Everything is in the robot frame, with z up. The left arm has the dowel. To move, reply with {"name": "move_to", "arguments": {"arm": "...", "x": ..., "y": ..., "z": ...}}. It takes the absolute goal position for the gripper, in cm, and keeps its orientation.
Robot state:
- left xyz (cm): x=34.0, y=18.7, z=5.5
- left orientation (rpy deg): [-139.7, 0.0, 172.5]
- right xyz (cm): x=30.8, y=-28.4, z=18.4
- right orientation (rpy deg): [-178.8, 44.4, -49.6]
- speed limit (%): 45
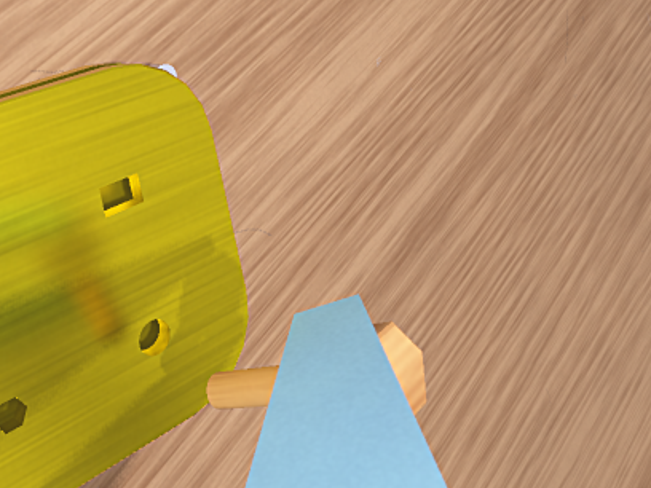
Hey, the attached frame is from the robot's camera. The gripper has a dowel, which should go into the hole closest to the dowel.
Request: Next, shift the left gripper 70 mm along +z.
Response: {"name": "move_to", "arguments": {"arm": "left", "x": 34.0, "y": 18.7, "z": 12.5}}
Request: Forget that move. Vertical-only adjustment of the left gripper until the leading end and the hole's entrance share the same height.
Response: {"name": "move_to", "arguments": {"arm": "left", "x": 34.0, "y": 18.7, "z": 3.7}}
